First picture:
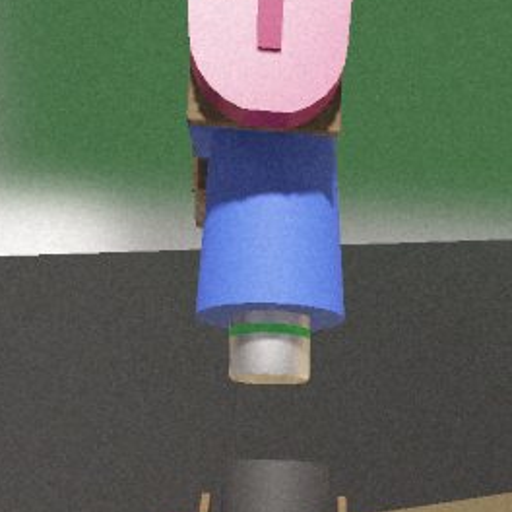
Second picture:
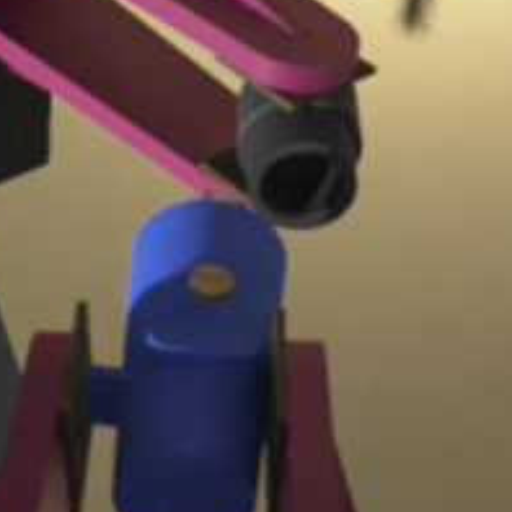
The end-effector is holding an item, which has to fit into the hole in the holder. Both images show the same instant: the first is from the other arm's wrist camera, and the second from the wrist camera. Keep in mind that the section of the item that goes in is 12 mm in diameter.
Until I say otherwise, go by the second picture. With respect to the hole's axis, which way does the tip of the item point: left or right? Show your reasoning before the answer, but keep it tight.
Tip at (213, 221)
50 mm back along its center line: (184, 493)
If it were straight, that would be at (202, 497)
The difference has a component of 17.5 px left
At about 8.7 px/mm, that's 17.5 / 8.7 = 2.0 mm
Its rear end leans asin(2.0 / 50) = 2° that way, so its tip points right
Answer: right
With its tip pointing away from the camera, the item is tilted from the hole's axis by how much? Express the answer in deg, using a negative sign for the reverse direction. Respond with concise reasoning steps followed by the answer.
If it were straight, the item would be seen about 40° from end-on
It's seen about 39° from end-on
Its rear end leans 40 - 39 = 1° closer to the camera, so its tip points farther from the camera
Answer: 1
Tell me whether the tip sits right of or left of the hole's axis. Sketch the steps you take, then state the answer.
Tip at (213, 221), hole at (301, 187)
Gap along the axis ≈ 11.6 mm
Pushed straight in, it lands at (215, 173)
Its miss has a component of 86.2 px left
Scale that way ≈ 6.44 px/mm
Offset = 86.2 / 6.44 = 13.4 mm
Answer: left
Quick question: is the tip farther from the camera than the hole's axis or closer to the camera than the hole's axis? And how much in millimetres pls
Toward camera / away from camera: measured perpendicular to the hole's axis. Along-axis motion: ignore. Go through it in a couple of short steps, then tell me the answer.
The second picture: tip at (213, 221), hole at (301, 187)
The first picture: tip at (269, 379), hole at (275, 464)
Let g be the gap along the axis, d the offset away from the second picture's camera, and s the offset to the right in the second picture
s ≈ -13.4 mm
In the second picture it looks 4.1 mm out along the axis: 0.61 g + 0.79 d + 0.05 s = 4.1
In the first picture it looks 12.5 mm out along the axis: 1.0 g - 0.01 d - 0.07 s = 12.5
Solving: g = 11.5 mm, d = -2.9 mm
Answer: closer, 2.9 mm
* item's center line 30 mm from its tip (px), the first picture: (272, 179)
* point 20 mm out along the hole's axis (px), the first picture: (278, 343)
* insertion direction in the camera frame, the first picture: [-0.02, 1.00, -0.07]
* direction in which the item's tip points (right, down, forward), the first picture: [-0.01, 1.00, -0.03]
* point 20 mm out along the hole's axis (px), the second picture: (306, 273)
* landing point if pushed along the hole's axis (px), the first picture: (267, 457)
